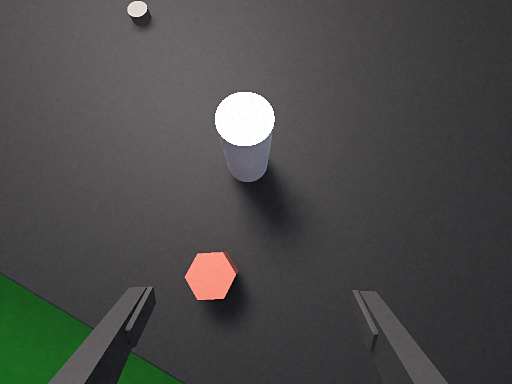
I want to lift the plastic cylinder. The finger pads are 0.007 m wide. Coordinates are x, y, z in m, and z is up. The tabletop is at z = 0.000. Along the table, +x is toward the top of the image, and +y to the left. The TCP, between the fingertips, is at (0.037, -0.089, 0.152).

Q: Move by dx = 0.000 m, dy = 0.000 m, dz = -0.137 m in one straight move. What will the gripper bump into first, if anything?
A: The hexagonal block

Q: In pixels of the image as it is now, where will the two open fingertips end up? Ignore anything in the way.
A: (215, 266) and (290, 268)
